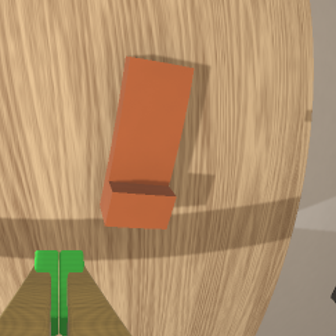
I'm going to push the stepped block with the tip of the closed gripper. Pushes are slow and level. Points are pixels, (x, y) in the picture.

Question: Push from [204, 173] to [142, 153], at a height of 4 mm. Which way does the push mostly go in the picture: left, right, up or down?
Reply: left

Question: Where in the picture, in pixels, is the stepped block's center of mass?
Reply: [144, 156]

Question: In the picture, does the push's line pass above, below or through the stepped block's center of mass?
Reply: Through it

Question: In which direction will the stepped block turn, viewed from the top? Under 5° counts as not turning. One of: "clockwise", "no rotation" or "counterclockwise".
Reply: no rotation
